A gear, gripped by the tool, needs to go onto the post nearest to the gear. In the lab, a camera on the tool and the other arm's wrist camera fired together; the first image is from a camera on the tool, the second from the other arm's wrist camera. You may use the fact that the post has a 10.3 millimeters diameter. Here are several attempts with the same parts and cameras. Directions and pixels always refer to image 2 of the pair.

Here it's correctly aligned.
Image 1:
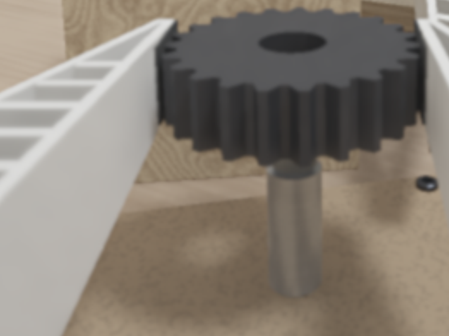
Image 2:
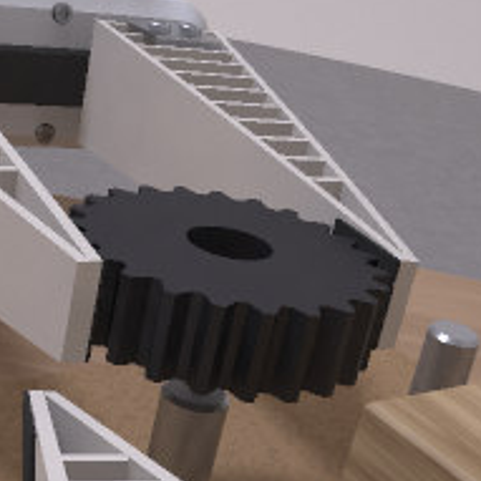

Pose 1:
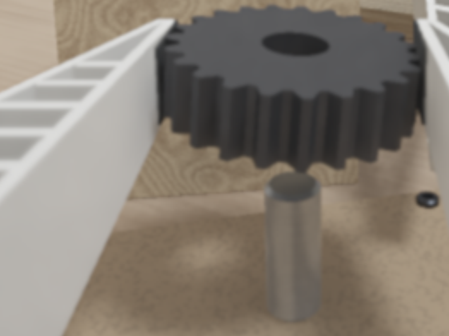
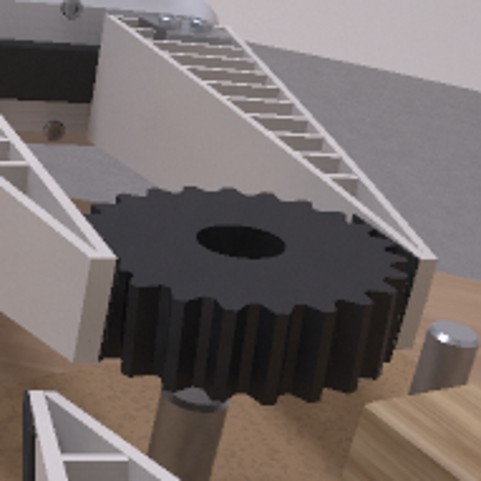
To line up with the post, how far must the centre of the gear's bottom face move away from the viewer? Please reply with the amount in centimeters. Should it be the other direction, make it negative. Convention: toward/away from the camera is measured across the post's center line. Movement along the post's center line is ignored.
0.3

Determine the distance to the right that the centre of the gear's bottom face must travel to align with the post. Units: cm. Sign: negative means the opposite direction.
-0.3

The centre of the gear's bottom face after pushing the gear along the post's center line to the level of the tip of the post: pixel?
[211, 403]

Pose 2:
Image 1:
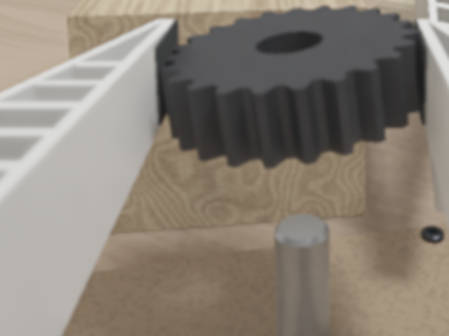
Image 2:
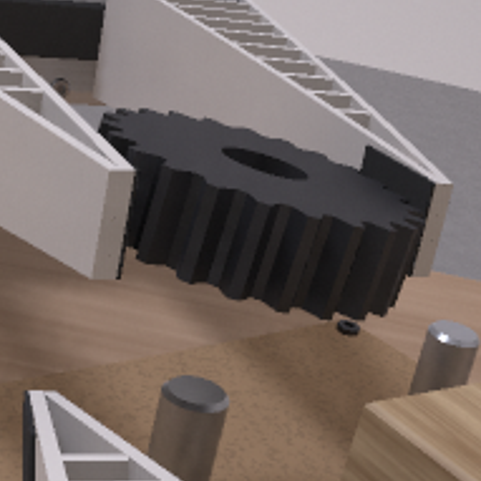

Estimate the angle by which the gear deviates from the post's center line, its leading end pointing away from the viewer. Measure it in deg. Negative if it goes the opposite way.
-4

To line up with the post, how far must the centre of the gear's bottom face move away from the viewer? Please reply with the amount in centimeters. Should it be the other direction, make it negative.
0.1

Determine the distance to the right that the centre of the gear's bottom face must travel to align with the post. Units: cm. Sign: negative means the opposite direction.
-0.1

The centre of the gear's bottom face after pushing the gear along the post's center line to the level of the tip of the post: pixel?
[204, 394]
